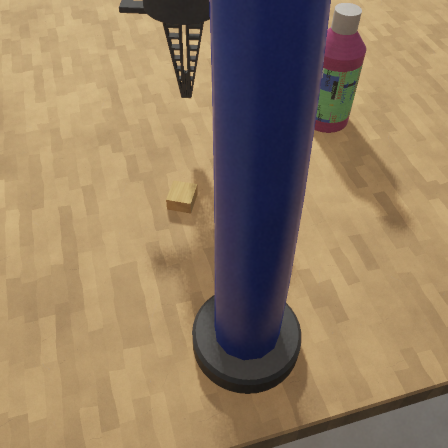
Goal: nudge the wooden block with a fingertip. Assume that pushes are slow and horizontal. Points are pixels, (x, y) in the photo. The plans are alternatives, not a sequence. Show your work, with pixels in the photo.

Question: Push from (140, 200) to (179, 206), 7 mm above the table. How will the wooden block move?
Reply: Center of mass: (182, 196)
Looking along the push, its line passes 13 mm right of the center of mass.
Pushing on the right turns it counterclockwise.
Answer: It slides, and turns counterclockwise by about 45° (seen from above).

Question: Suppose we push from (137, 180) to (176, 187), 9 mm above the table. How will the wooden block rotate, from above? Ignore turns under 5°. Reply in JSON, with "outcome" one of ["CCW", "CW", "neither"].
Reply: Center of mass: (182, 196)
Looking along the push, its line passes 10 mm left of the center of mass.
Pushing on the left turns it clockwise.
Answer: {"outcome": "CW"}

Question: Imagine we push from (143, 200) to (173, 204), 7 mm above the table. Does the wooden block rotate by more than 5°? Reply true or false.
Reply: Center of mass: (182, 196)
Looking along the push, its line passes 12 mm right of the center of mass.
Pushing on the right turns it counterclockwise.
Answer: true

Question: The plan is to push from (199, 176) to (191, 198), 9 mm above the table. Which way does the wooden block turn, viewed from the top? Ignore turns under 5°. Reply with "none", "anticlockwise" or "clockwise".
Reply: Center of mass: (182, 196)
Looking along the push, its line passes 10 mm left of the center of mass.
Pushing on the left turns it clockwise.
Answer: clockwise

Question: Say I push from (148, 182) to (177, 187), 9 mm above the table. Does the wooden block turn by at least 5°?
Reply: Center of mass: (182, 196)
Looking along the push, its line passes 11 mm left of the center of mass.
Pushing on the left turns it clockwise.
Answer: Yes.
